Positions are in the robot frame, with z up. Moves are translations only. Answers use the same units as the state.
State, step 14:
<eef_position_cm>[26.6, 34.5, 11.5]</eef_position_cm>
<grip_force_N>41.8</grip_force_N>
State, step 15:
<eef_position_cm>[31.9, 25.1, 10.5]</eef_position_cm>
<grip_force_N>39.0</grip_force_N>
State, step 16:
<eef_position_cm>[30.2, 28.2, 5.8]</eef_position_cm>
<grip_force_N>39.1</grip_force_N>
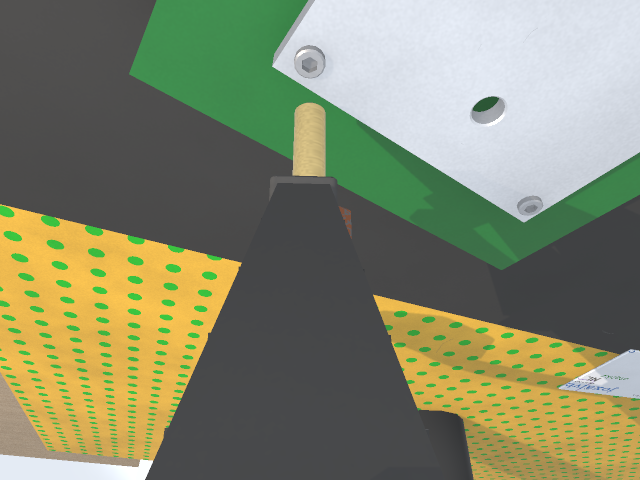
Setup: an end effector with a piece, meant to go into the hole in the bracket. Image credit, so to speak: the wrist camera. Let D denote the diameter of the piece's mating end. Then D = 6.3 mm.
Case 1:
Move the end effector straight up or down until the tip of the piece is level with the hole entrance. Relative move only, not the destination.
[0.0, 0.0, -0.5]
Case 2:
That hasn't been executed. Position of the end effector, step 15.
[31.9, 25.1, 10.5]
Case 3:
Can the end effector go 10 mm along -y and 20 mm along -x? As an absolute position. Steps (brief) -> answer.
Now at [30.2, 28.2, 5.8]
Move by [-2.0, -1.0, 0.0]
x: 30.2 - 2.0 = 28.2
y: 28.2 - 1.0 = 27.2
z: 5.8 + 0.0 = 5.8
=> [28.2, 27.2, 5.8]
